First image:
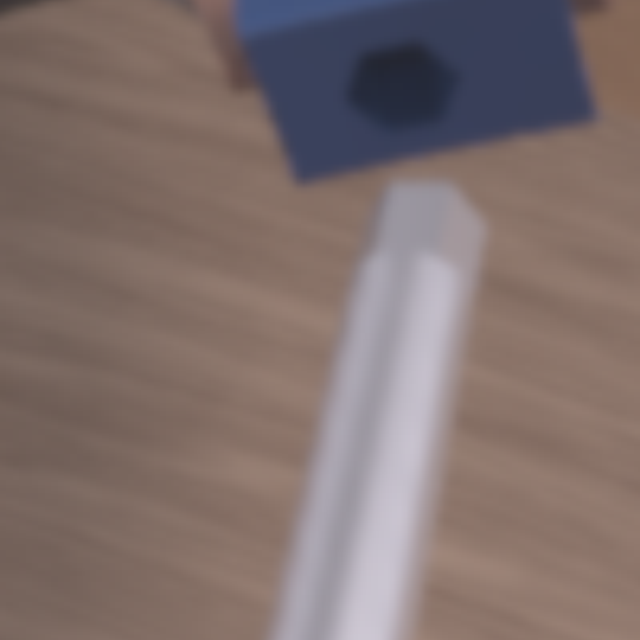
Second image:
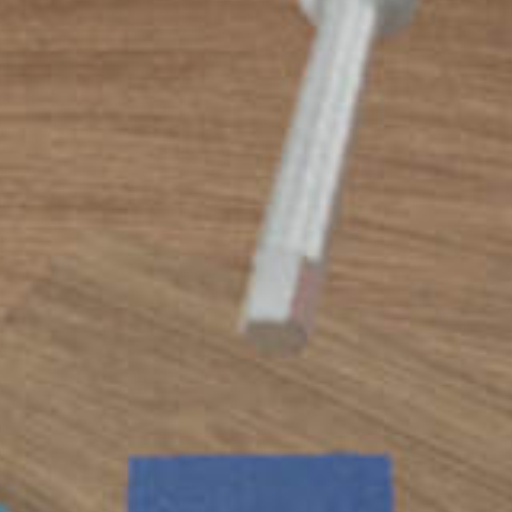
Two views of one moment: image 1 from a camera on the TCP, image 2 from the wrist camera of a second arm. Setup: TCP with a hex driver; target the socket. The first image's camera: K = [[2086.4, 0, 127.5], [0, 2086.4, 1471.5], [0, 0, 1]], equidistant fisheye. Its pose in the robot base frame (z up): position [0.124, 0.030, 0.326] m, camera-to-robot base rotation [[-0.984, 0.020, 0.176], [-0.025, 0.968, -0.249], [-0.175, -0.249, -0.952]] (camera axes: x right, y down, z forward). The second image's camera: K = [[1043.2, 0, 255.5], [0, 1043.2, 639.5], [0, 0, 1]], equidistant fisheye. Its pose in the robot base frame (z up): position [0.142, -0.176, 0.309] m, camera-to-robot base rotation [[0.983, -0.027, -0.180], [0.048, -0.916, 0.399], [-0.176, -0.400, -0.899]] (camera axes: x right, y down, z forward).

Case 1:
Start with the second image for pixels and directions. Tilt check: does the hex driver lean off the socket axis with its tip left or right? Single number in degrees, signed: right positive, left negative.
-11.9
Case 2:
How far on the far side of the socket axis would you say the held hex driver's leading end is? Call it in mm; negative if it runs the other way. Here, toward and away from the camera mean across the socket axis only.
0.2
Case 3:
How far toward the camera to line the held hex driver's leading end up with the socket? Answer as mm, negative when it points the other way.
0.2
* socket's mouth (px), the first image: (401, 88)
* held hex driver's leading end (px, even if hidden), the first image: (426, 218)
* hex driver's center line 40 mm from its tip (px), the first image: (350, 585)
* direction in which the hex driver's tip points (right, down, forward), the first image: [0.20, -0.94, 0.28]
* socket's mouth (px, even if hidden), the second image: (277, 490)
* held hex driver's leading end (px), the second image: (272, 337)
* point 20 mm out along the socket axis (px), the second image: (274, 337)
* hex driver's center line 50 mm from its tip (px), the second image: (339, 66)
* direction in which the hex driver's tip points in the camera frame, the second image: [-0.20, 0.93, -0.30]
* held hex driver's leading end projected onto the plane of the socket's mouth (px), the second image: (275, 491)
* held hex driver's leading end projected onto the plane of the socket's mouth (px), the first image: (405, 89)
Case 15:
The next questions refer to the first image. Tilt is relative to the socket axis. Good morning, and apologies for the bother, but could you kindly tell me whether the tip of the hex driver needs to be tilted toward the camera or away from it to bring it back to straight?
Away
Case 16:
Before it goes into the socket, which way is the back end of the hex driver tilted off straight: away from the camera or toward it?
The back end is tilted 1.9° away from the camera.
